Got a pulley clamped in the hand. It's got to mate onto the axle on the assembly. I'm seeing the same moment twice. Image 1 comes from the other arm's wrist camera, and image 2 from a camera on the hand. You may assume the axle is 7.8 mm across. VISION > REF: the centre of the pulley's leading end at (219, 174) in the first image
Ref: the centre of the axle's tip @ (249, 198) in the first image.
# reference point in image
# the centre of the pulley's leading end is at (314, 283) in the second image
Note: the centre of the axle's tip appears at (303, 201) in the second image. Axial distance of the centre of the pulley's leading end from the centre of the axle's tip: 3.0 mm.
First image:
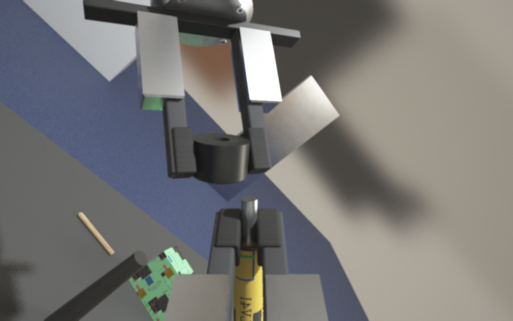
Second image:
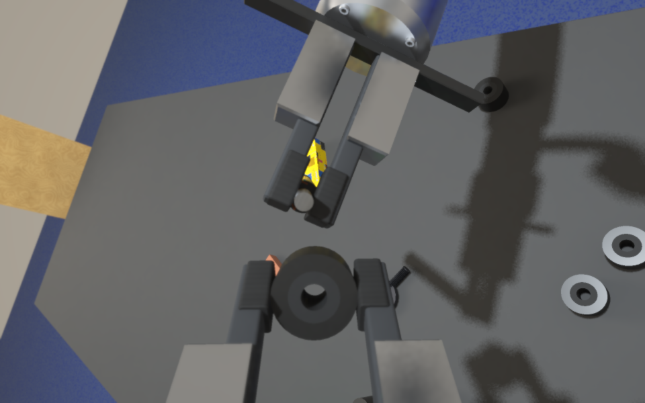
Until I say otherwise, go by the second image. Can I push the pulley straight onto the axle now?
No. Swing the pulley's rear end 3° to the right and 3° toward the bottom of the picture, pivoting on its leading end. Shift the pulley 4.3 mm to the left and 33.1 mm toward the top of the picture. Then slide it straight on.
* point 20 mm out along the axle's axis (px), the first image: (249, 157)
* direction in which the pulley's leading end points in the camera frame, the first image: [-0.09, 0.96, 0.27]
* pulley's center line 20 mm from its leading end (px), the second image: (314, 297)
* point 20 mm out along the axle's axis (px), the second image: (304, 207)
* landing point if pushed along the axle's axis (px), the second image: (314, 281)
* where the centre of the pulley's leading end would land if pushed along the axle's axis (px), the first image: (219, 180)
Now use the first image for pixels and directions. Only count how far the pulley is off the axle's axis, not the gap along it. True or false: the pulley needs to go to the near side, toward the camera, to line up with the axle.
True
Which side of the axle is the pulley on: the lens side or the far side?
the far side
